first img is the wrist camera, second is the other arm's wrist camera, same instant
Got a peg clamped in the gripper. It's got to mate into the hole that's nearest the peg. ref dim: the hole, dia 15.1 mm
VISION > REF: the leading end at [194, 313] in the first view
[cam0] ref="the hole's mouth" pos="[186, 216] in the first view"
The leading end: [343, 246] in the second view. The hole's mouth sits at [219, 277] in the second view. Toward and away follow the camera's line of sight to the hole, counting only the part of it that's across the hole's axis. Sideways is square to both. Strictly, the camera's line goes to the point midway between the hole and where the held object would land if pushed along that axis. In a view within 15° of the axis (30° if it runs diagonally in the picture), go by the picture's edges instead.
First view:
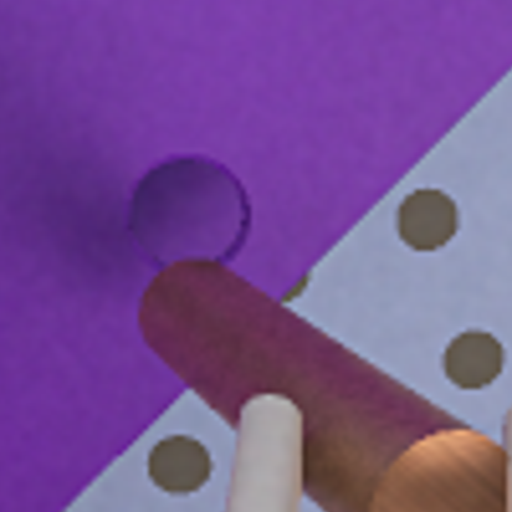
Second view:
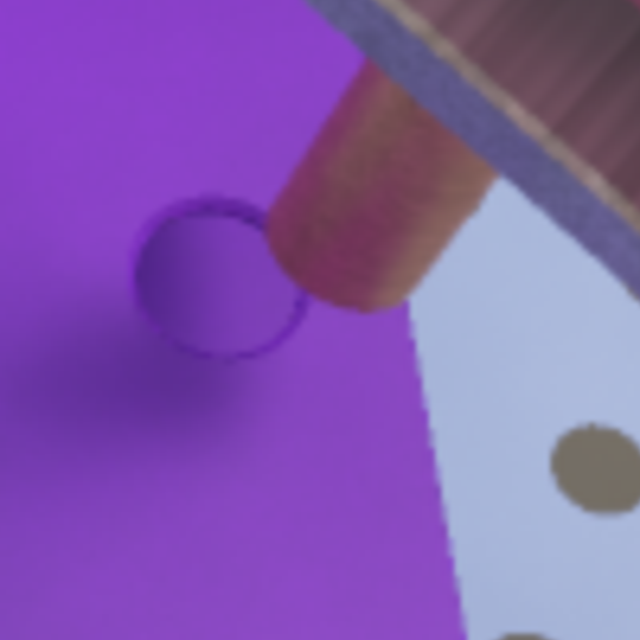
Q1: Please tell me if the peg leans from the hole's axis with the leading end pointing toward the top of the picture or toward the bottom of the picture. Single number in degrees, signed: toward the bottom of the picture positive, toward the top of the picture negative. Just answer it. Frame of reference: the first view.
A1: 0

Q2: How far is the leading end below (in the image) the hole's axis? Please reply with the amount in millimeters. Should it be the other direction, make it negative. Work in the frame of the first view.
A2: 8.4

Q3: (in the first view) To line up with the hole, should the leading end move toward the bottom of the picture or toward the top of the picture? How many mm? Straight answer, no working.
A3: 8.4 mm up

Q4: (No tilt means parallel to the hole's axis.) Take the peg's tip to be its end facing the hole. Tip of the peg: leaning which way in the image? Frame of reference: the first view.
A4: Left

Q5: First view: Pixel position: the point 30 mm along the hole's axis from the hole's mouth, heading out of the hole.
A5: [205, 271]

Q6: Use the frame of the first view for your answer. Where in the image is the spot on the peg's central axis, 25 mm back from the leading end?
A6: [269, 373]

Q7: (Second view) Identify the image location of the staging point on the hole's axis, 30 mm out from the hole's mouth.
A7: [306, 109]

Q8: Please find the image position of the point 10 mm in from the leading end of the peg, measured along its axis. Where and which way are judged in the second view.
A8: [394, 171]

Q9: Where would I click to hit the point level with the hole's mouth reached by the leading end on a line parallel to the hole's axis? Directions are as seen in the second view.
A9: [289, 336]

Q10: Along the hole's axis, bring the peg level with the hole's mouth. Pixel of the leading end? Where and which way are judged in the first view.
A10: [184, 277]

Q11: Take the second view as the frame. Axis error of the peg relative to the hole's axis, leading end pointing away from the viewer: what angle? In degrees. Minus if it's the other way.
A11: -14

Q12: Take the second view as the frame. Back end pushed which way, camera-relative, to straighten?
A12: Toward the camera.
